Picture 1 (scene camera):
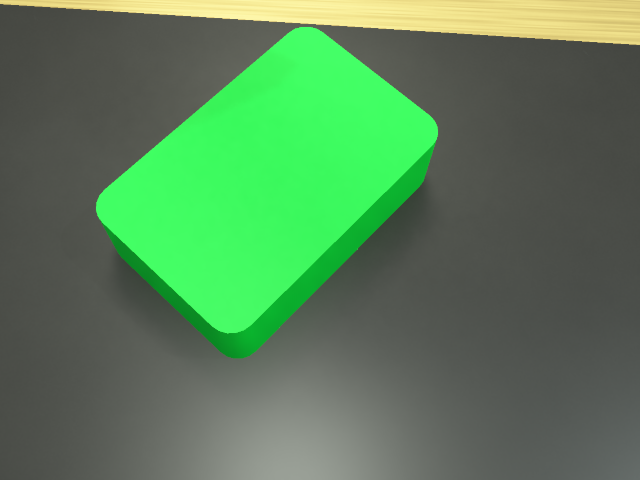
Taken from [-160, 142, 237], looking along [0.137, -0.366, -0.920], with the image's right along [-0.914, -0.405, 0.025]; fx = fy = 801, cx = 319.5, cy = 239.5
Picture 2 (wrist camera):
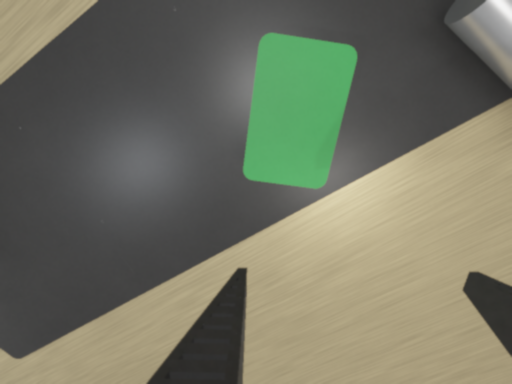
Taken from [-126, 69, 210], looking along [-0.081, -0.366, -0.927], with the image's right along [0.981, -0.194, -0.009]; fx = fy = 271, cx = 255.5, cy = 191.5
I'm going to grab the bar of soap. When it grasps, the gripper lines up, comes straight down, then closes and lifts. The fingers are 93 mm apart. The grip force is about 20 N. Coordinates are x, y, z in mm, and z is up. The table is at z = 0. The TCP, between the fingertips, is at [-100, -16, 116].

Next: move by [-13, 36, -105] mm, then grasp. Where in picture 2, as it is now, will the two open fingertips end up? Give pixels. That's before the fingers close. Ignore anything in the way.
[226, 146] and [351, 148]

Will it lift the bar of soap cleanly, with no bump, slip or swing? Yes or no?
Yes

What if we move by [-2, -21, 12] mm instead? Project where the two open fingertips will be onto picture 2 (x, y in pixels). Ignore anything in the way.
[251, 336] and [475, 340]

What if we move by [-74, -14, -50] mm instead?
[140, 260] and [286, 262]

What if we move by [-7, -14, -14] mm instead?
[239, 283] and [427, 286]
